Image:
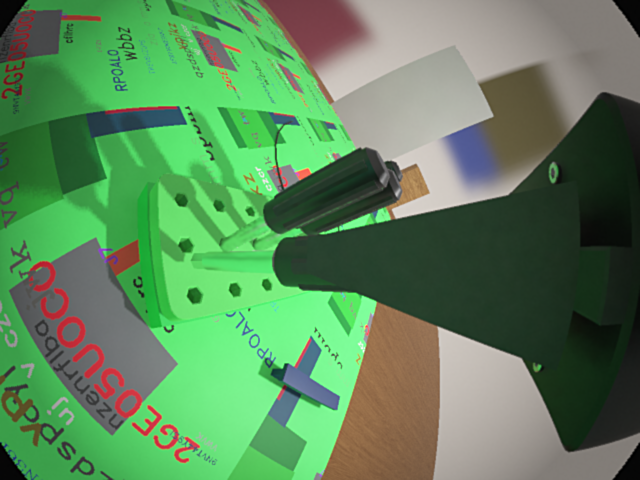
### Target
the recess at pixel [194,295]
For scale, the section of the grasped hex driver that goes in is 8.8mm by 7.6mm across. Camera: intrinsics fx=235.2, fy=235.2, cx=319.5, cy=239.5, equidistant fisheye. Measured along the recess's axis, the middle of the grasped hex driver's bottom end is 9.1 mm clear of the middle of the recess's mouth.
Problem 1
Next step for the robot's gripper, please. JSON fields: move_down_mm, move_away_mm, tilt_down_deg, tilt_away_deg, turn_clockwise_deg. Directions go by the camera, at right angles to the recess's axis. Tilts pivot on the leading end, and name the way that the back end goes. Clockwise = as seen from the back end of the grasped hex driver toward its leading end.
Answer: {"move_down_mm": 15.0, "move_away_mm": -4.9, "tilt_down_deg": -18, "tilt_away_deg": -2, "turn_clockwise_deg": 0}
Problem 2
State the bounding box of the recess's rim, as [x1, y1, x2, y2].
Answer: [187, 286, 202, 303]
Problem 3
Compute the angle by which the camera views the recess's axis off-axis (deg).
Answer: 29
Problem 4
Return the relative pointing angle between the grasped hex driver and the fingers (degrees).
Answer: 9
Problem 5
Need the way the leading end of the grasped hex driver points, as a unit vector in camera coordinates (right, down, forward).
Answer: [-0.92, 0.04, 0.40]
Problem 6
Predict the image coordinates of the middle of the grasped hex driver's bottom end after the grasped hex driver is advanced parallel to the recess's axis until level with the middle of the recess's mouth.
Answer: (189, 265)
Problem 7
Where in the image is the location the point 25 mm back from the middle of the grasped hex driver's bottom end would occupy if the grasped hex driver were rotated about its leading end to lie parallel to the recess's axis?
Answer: (223, 244)
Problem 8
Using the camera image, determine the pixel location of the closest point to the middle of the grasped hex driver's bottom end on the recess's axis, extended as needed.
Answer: (202, 291)
